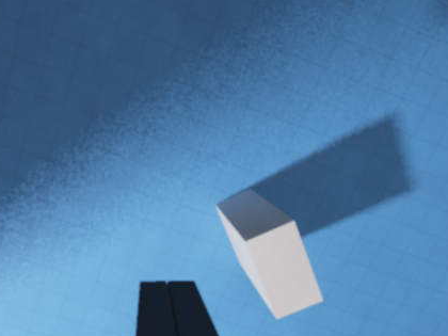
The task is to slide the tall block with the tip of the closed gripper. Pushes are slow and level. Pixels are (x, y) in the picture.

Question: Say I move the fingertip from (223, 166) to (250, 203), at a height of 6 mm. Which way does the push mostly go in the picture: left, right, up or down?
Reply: down

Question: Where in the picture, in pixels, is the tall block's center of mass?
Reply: (261, 246)

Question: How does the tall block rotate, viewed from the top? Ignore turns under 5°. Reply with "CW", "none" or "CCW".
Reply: CW
